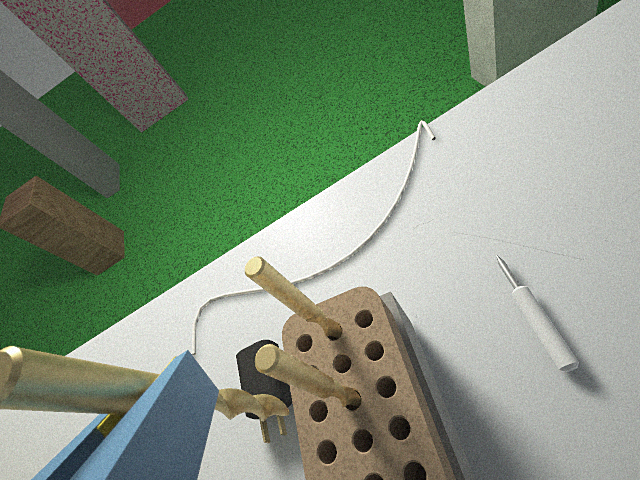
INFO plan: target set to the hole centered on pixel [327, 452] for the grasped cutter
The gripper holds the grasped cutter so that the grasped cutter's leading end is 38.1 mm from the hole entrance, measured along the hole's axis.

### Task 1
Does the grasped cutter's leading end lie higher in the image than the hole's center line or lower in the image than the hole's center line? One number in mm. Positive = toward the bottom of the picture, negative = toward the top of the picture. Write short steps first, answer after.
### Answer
Leading end at (279, 409), hole at (327, 452)
Gap along the axis ≈ 38.1 mm
Pushed straight in, it lands at (321, 421)
Its miss has a component of 28.7 px toward the top of the picture
Scale that way ≈ 2.62 px/mm
Offset = 28.7 / 2.62 = 11.0 mm
So: -11.0

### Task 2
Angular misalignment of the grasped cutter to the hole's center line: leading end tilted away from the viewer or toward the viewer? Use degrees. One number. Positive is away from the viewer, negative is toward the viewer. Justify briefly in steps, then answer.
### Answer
If it were straight, the grasped cutter would be seen about 31° from end-on
It's seen about 24° from end-on
Its back end leans 31 - 24 = 7° toward the viewer, so its leading end points away from the viewer
So: 7

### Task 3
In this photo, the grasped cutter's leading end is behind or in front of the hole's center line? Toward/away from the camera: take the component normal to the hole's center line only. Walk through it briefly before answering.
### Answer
Leading end at (279, 409), hole at (327, 452)
Gap along the axis ≈ 38.1 mm
Pushed straight in, it lands at (321, 421)
Its miss has a component of 10.1 px away from the viewer
Scale that way ≈ 2.14 px/mm
Offset = 10.1 / 2.14 = 4.7 mm
So: behind

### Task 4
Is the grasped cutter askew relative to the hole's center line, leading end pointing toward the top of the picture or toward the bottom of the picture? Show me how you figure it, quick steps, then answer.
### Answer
Leading end at (279, 409)
50 mm back along its center line: (196, 399)
If it were straight, that would be at (184, 381)
The difference has a component of 15.7 px toward the bottom of the picture
At about 4.41 px/mm, that's 15.7 / 4.41 = 3.6 mm
Its back end leans asin(3.6 / 50) = 4° that way, so its leading end points toward the top of the picture
So: up

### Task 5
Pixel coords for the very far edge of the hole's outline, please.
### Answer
(318, 450)

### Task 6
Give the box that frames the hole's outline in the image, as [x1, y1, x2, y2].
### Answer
[317, 441, 336, 464]

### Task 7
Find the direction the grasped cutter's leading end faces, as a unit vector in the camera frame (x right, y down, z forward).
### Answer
[0.32, 0.43, 0.84]
